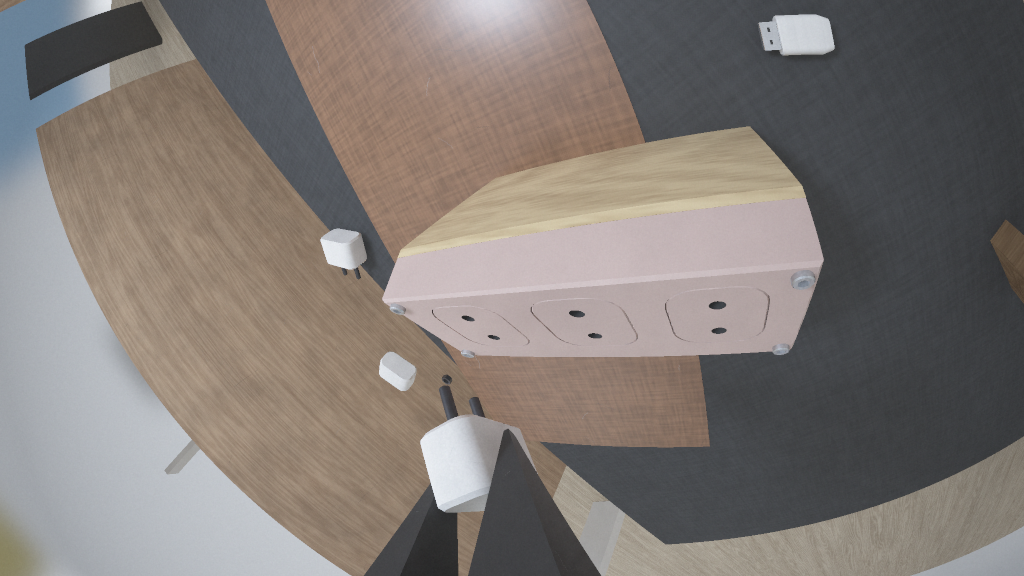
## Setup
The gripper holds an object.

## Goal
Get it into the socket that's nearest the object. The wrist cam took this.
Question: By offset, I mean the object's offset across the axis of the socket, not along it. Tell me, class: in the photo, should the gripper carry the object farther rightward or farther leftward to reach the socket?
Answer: It should carry it farther rightward.

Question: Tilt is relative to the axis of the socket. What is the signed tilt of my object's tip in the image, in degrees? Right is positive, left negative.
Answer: -27°

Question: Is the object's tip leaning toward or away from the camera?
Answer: It's leaning away from the camera.

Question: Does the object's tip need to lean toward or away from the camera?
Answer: It needs to lean toward the camera.

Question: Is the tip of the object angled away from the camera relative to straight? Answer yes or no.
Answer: yes
